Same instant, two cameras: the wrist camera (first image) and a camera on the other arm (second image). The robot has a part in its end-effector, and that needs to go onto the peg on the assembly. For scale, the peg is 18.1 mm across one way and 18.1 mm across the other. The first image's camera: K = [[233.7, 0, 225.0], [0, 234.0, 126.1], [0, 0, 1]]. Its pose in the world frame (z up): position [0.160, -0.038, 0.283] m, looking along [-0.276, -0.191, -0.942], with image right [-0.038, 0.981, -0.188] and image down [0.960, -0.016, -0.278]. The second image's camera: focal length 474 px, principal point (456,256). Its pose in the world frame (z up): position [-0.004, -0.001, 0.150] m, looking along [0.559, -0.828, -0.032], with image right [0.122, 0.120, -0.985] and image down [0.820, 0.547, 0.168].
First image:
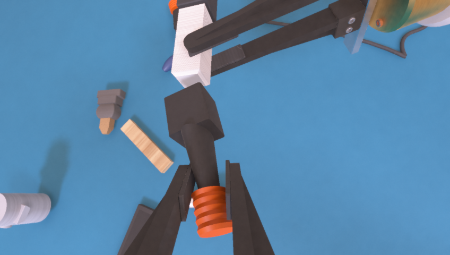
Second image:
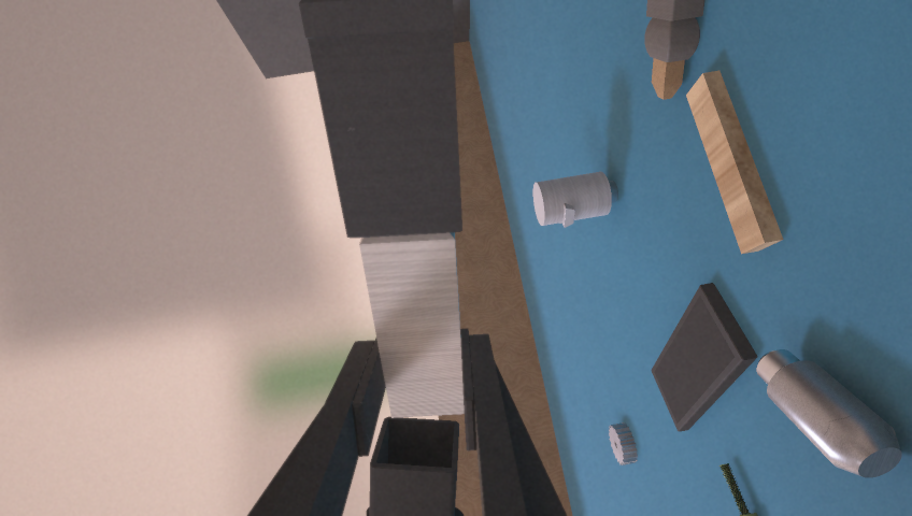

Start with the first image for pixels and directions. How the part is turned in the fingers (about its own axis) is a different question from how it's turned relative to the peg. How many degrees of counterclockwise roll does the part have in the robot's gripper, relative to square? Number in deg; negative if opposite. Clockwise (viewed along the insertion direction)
18.7
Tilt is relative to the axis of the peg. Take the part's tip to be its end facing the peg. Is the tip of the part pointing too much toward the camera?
No
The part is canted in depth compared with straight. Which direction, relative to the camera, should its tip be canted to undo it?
Toward the camera
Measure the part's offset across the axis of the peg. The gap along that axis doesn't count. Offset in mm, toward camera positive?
5.4 mm
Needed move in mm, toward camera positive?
-5.4 mm
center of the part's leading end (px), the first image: (190,100)
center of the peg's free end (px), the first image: (191,81)
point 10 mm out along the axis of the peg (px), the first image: (189,95)
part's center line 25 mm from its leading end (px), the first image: (198,137)
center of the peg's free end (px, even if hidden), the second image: (429,392)
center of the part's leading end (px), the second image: (417,441)
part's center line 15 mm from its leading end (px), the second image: (416,487)
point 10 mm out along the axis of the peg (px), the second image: (432,418)
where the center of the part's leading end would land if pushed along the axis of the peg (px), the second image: (412,403)
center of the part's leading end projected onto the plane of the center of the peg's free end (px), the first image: (192,76)
